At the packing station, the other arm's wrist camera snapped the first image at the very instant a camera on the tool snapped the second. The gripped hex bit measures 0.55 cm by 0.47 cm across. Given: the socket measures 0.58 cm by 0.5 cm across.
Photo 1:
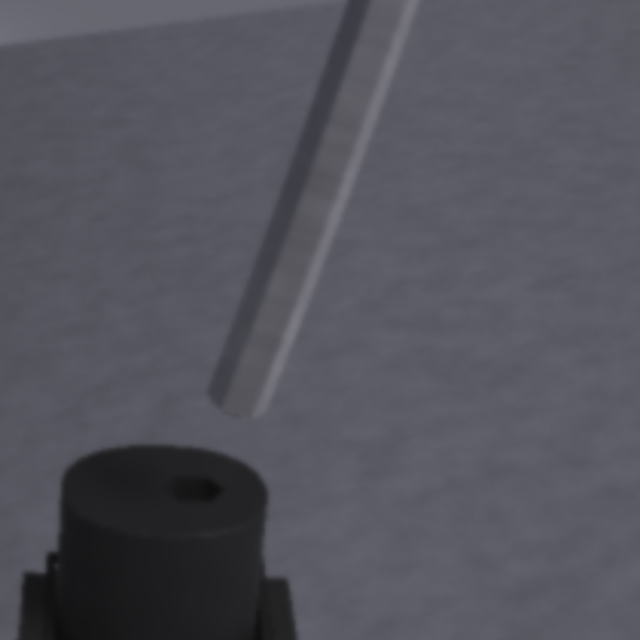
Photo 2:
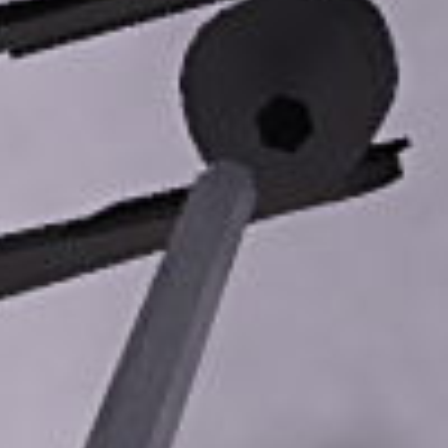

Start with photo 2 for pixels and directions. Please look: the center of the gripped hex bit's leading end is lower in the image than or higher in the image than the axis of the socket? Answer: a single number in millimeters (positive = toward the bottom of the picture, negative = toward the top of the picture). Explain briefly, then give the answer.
Leading end at (227, 184), socket at (284, 124)
Gap along the axis ≈ 10.6 mm
Pushed straight in, it lands at (246, 163)
Its miss has a component of 39.4 px toward the bottom of the picture
Scale that way ≈ 10.76 px/mm
Offset = 39.4 / 10.76 = 3.7 mm
Final answer: 3.7
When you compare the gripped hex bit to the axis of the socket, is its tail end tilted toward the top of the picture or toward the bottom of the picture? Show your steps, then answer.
Leading end at (227, 184)
30 mm back along its center line: (156, 369)
If it were straight, that would be at (154, 264)
The difference has a component of 108.8 px toward the bottom of the picture
At about 13.91 px/mm, that's 108.8 / 13.91 = 7.8 mm
Its tail end leans asin(7.8 / 30) = 15° that way, so its leading end points toward the top of the picture
Final answer: Down
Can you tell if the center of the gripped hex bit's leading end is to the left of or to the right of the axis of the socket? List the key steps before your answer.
Leading end at (227, 184), socket at (284, 124)
Gap along the axis ≈ 10.6 mm
Pushed straight in, it lands at (246, 163)
Its miss has a component of 39.1 px to the left
Scale that way ≈ 10.73 px/mm
Offset = 39.1 / 10.73 = 3.6 mm
Final answer: Left
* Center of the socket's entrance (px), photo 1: (192, 488)
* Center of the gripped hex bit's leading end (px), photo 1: (234, 405)
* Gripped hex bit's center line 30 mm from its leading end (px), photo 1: (353, 87)
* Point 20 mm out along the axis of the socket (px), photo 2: (250, 160)
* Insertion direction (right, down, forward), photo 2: [-0.02, -0.20, 0.98]
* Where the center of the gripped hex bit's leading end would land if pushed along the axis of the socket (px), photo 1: (225, 512)
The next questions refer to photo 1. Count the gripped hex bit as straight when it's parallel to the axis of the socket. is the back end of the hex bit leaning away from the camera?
no
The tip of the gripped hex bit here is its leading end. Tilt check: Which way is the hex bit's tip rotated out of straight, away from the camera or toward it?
The tip is rotated 3° away from the camera.
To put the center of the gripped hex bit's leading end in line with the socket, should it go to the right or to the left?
Left
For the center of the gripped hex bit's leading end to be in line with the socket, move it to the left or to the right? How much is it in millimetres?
Left, 3.1 mm
